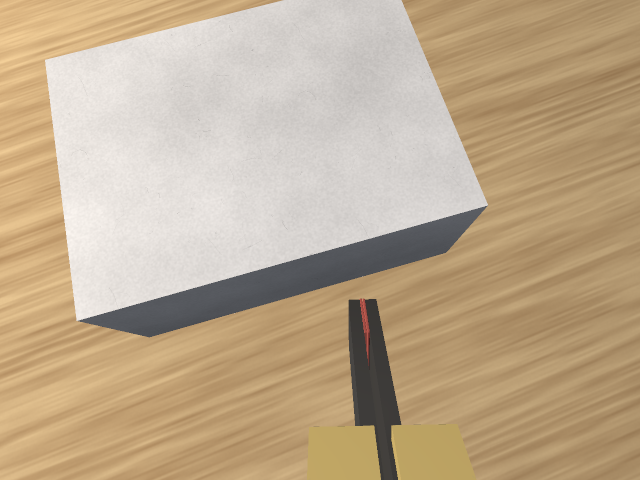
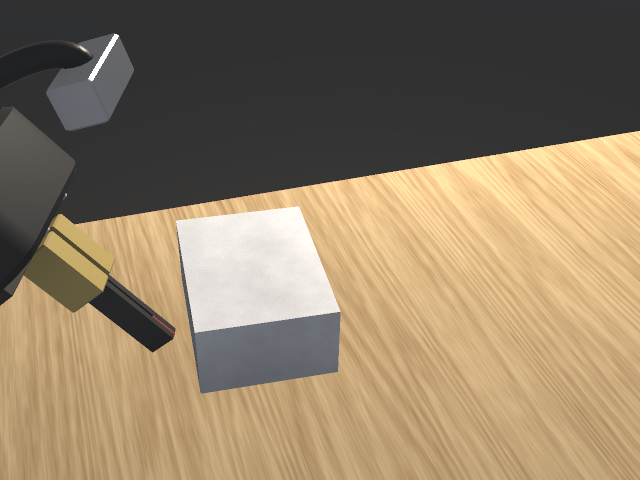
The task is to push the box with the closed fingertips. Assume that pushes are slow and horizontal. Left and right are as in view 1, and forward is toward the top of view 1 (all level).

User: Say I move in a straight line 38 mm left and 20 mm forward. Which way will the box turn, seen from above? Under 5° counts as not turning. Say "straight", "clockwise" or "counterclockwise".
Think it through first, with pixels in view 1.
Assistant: The push goes from [362, 322] to [251, 265].
In view 1, it goes mostly left.
The center of mass is at [263, 165]. Projected to the push's height, it's at [269, 181].
The push's line passes below the center of mass.
Pushing left, below the center of mass, turns it clockwise.
Answer: clockwise

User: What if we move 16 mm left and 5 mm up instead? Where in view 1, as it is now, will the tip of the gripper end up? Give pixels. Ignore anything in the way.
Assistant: [313, 320]
